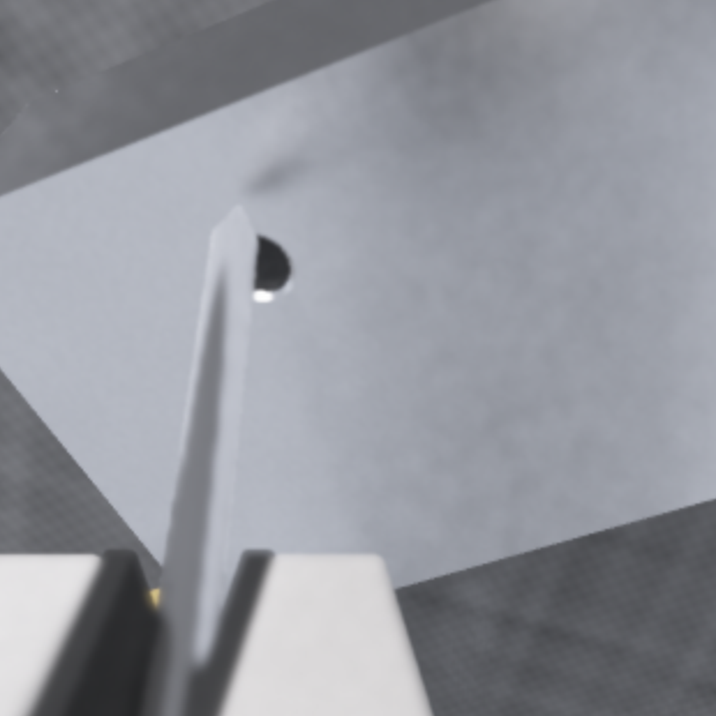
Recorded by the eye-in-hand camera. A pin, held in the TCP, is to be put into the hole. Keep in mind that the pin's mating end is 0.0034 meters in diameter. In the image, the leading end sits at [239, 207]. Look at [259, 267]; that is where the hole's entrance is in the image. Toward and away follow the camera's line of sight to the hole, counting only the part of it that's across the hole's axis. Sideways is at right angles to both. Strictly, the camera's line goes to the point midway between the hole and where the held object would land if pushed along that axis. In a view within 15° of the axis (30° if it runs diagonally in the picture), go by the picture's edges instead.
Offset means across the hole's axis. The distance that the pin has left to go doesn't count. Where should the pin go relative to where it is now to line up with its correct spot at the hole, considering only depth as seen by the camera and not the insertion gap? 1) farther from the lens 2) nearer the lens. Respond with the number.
1
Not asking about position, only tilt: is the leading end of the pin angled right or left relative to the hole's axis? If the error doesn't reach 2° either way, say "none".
Left
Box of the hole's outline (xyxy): [228, 239, 289, 295]
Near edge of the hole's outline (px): [270, 244]
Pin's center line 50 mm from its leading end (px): [179, 684]
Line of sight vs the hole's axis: 31°
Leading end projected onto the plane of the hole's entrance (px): [243, 199]
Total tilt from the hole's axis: 9°
